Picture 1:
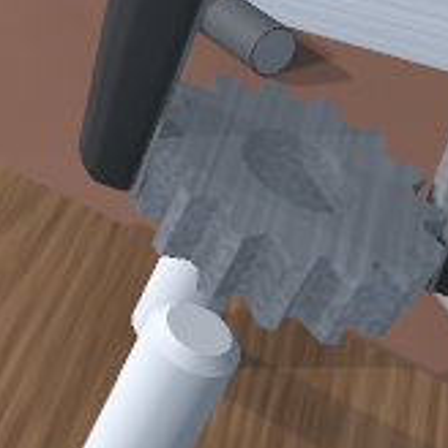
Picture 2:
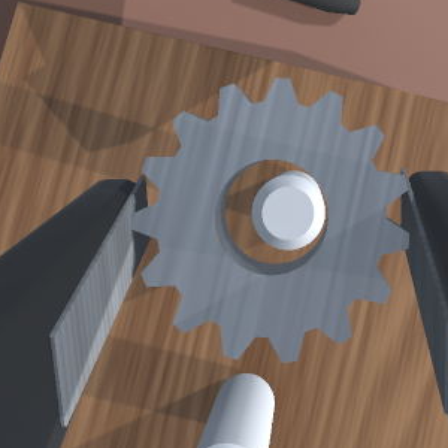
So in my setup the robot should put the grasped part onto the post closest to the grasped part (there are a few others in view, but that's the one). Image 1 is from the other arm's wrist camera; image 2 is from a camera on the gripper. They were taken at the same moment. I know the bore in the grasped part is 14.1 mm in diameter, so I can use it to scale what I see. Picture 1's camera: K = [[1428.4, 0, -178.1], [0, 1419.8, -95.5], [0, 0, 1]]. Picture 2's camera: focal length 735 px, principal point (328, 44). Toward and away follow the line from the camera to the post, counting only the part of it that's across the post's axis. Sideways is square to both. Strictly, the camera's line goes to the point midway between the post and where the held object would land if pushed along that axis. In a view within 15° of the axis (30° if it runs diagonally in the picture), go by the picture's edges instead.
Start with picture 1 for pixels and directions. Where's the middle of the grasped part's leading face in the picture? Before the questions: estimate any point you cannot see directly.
(268, 228)
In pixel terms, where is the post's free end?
(199, 328)
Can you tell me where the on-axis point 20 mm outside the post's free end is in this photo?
(258, 215)
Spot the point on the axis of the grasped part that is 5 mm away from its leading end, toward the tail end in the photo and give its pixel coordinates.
(284, 198)
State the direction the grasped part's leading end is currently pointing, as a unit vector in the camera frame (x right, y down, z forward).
[-0.24, 0.83, 0.50]
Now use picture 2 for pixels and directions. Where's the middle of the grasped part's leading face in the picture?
(276, 210)
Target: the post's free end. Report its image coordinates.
(288, 213)
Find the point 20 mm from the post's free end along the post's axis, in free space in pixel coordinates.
(283, 224)
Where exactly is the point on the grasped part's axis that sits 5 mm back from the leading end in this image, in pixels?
(273, 213)
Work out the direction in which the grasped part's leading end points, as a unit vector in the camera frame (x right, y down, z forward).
[-0.01, 0.15, 0.99]
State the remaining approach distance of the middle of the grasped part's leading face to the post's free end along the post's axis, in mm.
20 mm
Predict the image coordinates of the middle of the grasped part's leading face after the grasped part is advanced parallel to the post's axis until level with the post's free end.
(281, 201)
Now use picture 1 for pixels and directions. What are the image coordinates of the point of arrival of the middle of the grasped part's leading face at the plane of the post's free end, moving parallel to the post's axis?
(207, 341)
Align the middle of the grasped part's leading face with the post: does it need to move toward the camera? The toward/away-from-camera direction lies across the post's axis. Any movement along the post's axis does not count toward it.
No
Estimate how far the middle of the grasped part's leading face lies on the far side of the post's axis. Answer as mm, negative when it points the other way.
-1
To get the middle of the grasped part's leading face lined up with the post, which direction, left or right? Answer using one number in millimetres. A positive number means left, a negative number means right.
2
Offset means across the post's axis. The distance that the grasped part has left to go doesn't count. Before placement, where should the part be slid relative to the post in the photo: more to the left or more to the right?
It should be slid more to the left.
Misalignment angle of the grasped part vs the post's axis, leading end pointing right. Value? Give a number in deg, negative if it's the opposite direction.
-1
